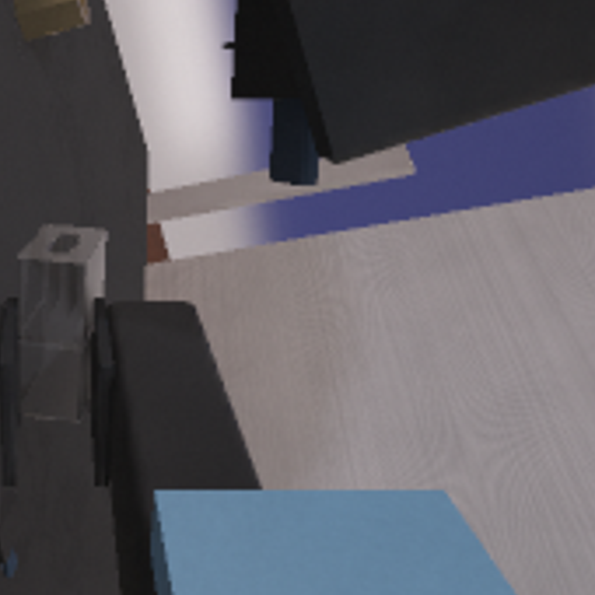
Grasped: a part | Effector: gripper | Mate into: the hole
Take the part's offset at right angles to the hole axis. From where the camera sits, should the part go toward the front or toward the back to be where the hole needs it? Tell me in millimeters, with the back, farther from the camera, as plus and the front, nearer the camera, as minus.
+2.2 mm
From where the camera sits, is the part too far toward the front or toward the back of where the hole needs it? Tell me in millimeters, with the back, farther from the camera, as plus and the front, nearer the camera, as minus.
-2.2 mm
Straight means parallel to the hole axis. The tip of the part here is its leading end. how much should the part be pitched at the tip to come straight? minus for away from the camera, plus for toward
-8°
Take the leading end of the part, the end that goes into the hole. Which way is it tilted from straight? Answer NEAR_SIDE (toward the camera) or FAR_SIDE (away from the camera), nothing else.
NEAR_SIDE
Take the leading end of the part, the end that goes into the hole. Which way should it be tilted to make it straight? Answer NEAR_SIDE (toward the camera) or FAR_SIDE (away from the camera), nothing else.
FAR_SIDE
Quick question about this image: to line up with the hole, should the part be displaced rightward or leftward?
It should be displaced leftward.
